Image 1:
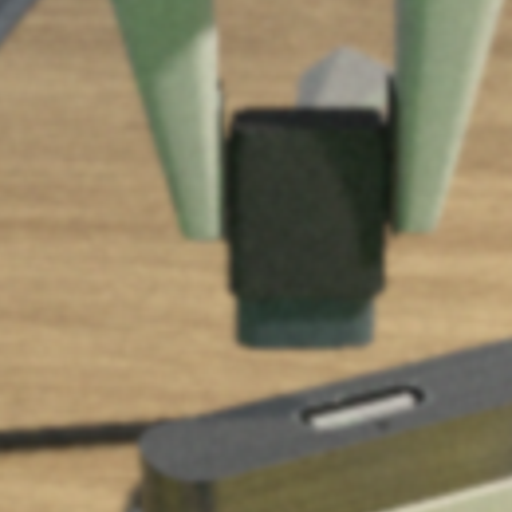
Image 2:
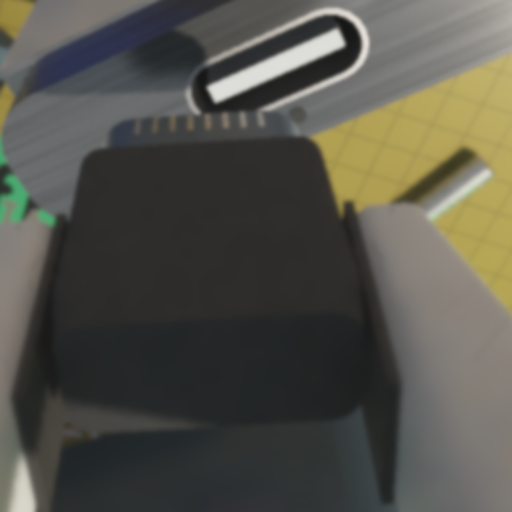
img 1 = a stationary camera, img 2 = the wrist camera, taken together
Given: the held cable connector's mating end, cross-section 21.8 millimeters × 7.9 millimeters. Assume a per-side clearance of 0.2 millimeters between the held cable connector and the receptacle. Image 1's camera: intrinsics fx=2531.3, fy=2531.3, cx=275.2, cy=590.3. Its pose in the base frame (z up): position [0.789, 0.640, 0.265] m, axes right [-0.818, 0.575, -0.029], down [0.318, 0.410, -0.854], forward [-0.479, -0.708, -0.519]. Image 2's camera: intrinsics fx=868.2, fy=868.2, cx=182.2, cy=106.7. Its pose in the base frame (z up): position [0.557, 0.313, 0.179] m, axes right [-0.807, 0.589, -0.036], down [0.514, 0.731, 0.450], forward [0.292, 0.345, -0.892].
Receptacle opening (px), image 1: (362, 406)
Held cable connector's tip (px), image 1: (304, 339)
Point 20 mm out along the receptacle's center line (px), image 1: (361, 290)
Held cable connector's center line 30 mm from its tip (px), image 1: (307, 155)
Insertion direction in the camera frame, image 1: [0.03, 0.85, 0.52]
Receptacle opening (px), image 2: (275, 69)
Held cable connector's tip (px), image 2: (201, 145)
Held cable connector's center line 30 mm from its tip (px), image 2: (208, 323)
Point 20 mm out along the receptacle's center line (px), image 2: (287, 150)
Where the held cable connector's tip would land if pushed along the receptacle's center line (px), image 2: (202, 92)
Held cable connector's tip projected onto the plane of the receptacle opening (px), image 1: (306, 416)
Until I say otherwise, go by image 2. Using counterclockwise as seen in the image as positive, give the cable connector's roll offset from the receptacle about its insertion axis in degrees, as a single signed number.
-23
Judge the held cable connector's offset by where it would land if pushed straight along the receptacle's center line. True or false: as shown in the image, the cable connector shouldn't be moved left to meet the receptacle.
True
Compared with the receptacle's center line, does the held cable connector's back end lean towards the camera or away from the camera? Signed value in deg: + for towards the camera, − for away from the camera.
1
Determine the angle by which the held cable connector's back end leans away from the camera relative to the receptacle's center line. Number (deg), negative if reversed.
-1
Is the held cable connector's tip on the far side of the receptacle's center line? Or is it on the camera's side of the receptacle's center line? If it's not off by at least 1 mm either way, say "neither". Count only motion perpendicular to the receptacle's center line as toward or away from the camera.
Far side
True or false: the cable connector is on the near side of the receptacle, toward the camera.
False
